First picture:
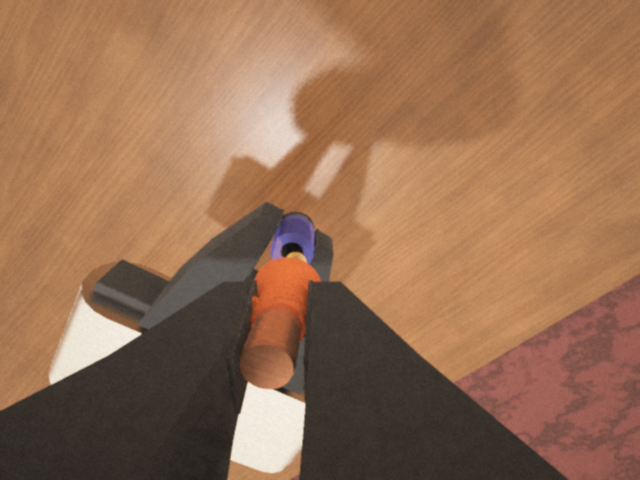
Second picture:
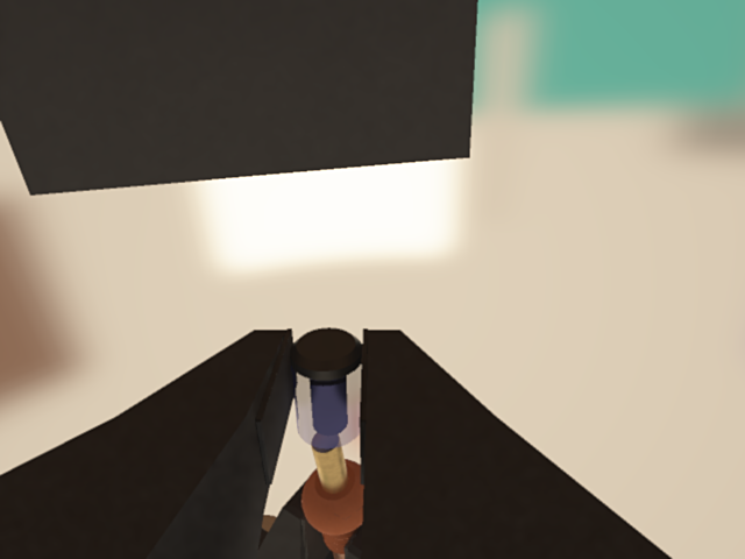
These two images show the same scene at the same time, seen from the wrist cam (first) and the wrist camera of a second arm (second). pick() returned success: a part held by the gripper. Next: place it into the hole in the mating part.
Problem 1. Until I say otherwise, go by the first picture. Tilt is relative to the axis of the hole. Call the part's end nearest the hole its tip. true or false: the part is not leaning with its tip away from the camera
false
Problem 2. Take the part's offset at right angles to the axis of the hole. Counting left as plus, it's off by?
-2 mm
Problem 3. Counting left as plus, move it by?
2 mm
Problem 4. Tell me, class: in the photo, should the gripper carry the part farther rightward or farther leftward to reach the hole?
It should carry it farther leftward.
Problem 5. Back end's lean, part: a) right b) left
b
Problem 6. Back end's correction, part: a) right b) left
a
